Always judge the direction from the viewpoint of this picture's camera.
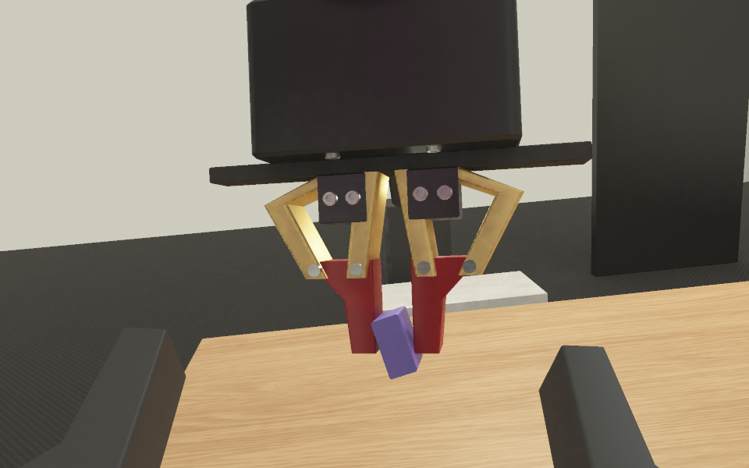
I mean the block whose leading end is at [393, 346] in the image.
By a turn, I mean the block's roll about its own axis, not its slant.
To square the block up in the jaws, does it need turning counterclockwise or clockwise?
Clockwise
